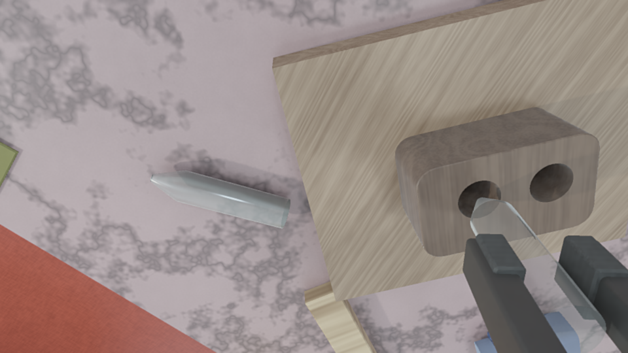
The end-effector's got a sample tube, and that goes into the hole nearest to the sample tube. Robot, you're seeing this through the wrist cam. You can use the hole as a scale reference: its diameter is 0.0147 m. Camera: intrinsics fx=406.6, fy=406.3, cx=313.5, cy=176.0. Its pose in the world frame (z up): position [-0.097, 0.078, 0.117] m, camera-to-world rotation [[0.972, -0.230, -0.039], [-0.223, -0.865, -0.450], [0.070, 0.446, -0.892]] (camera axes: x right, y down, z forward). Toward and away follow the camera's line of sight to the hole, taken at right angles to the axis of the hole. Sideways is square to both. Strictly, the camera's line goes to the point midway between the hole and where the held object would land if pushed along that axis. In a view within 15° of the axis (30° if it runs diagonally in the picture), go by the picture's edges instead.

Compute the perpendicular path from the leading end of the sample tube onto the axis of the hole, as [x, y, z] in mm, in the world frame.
[0.0, 0.0, 0.0]

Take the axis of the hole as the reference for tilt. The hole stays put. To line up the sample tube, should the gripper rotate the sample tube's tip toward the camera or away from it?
Rotate the tip 9° toward the camera.

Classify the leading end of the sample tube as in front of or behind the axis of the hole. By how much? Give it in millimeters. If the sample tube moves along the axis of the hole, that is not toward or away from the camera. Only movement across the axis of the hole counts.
0.0 mm

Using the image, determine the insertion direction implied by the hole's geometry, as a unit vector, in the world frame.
[0.00, 0.00, -1.00]

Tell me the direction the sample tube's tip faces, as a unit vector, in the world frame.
[0.13, -0.10, -0.99]

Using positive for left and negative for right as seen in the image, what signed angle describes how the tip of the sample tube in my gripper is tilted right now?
-4°

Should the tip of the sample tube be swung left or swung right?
It should be swung left.
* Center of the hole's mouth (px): [479, 199]
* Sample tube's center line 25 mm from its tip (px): [508, 242]
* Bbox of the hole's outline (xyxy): [458, 180, 501, 218]
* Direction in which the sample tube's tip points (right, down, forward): [0.08, -0.39, 0.92]
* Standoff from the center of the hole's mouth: 1.6 mm
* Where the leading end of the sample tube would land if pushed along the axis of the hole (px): [479, 199]
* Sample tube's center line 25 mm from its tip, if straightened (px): [521, 247]
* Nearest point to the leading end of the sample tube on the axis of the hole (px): [481, 202]
